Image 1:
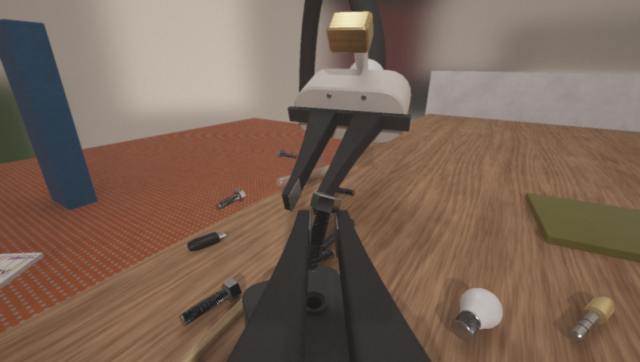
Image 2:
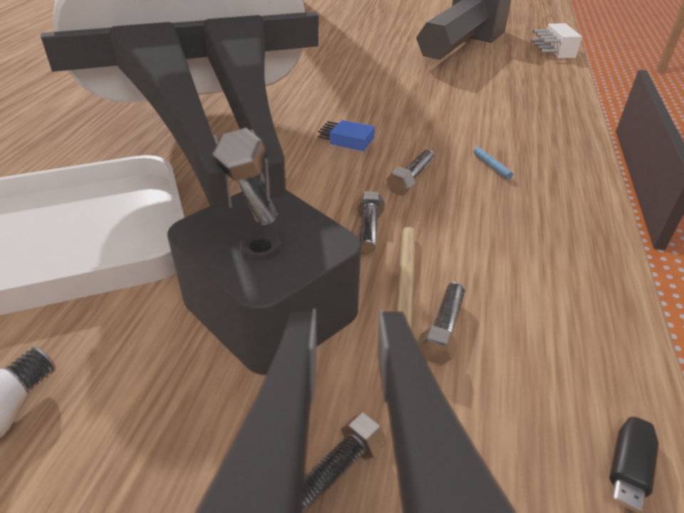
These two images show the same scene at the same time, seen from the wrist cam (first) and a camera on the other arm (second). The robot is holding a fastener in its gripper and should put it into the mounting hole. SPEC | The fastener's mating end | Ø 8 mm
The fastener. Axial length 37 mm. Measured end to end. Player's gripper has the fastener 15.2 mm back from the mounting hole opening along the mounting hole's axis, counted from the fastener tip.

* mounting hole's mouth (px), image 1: [313, 300]
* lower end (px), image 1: [309, 268]
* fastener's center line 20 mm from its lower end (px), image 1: [319, 229]
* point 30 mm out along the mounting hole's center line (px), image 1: [314, 249]
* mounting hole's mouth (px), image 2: [260, 242]
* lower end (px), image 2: [266, 215]
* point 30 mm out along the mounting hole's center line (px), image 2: [252, 172]
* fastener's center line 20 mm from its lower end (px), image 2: [251, 181]
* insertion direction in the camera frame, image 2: [-0.01, 0.76, 0.65]
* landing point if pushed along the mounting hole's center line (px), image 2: [269, 249]
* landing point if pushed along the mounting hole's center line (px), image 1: [309, 292]

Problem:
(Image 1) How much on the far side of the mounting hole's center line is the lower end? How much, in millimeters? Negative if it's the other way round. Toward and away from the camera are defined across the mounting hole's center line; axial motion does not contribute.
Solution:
+5.1

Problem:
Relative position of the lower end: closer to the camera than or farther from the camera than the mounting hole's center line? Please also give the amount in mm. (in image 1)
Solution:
5.1 mm farther

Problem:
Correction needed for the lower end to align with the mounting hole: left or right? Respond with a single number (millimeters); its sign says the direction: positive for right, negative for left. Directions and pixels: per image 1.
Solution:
+2.2

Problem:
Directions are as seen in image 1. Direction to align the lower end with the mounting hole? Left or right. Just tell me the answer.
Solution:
right

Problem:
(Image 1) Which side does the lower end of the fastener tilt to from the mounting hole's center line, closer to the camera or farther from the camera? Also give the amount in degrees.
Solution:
18° closer

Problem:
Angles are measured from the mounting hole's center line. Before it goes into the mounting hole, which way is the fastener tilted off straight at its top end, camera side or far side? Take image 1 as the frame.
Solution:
Far side

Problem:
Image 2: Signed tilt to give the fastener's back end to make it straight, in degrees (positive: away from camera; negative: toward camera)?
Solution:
+21°

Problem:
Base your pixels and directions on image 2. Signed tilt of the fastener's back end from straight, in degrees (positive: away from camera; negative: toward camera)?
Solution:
-21°
